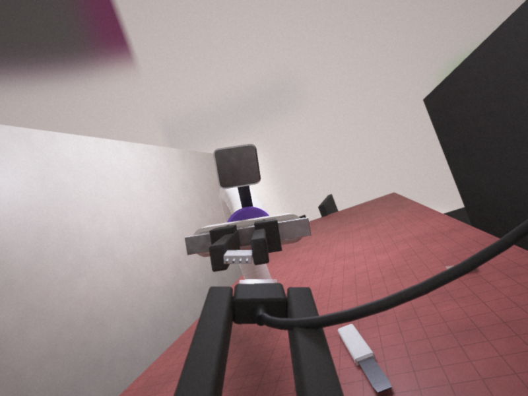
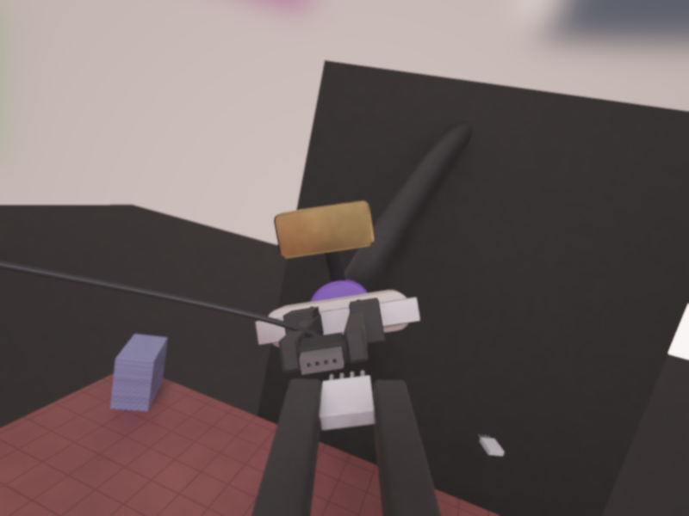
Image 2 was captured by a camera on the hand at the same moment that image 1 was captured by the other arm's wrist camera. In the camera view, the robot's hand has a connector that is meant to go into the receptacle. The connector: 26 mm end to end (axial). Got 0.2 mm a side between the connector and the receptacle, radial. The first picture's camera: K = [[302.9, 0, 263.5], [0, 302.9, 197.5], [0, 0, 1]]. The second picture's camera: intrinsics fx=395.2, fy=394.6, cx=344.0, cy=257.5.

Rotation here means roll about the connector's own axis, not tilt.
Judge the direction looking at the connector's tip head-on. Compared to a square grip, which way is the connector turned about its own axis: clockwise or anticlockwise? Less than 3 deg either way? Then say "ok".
Clockwise
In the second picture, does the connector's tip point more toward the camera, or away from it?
Away
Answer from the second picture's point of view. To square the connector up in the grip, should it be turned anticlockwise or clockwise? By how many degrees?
8 deg clockwise
